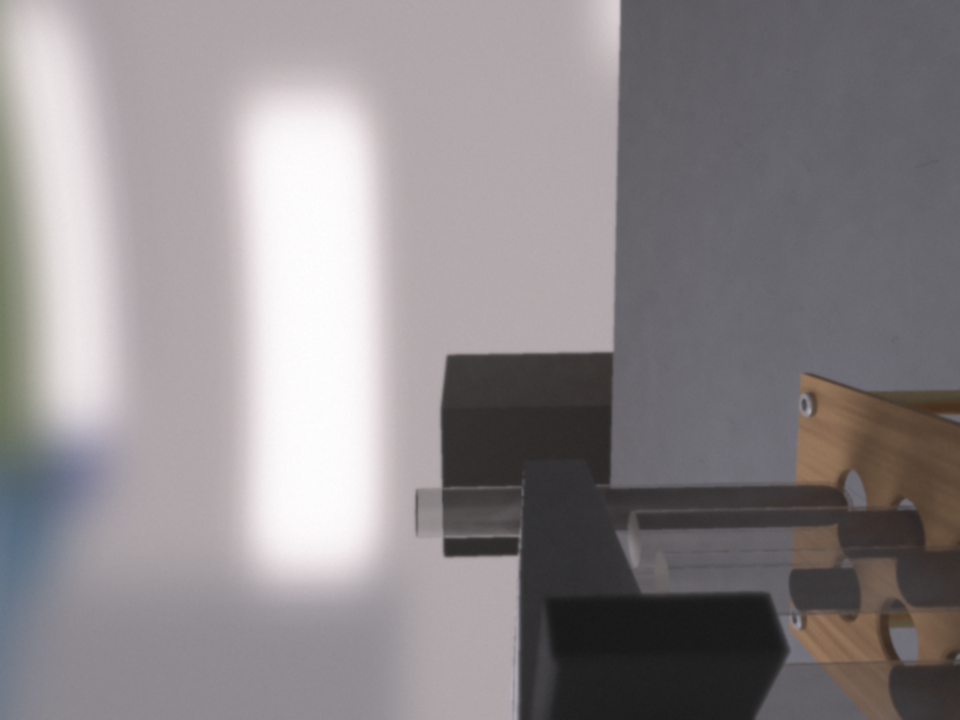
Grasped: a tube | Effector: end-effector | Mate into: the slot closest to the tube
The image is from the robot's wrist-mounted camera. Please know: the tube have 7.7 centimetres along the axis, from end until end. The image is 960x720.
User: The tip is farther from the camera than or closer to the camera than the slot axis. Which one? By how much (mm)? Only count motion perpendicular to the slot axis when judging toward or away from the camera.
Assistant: Closer, 0.6 mm
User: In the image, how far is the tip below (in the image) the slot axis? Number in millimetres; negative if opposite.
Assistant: +0.9
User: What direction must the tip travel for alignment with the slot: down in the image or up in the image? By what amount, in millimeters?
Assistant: Up, 0.9 mm
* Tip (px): (850, 505)
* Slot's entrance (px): (848, 499)
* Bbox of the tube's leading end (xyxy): [844, 494, 855, 516]
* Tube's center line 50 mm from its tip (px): (571, 510)
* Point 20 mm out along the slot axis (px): (738, 501)
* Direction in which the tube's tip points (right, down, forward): [1.00, -0.01, 0.02]
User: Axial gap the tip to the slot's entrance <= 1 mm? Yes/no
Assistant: Yes
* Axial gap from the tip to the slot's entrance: 0.2 mm
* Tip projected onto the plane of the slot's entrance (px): (851, 505)
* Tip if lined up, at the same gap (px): (847, 499)
